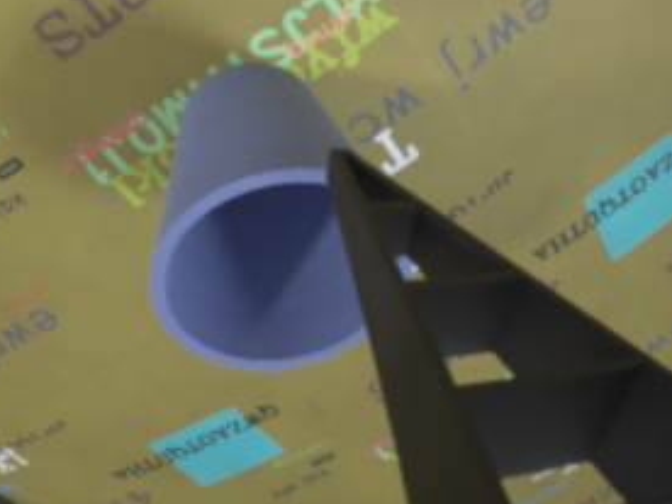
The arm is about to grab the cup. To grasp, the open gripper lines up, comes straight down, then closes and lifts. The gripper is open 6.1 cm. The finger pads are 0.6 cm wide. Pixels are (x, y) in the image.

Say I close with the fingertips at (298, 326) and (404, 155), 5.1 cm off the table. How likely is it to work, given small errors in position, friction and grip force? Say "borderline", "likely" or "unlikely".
borderline
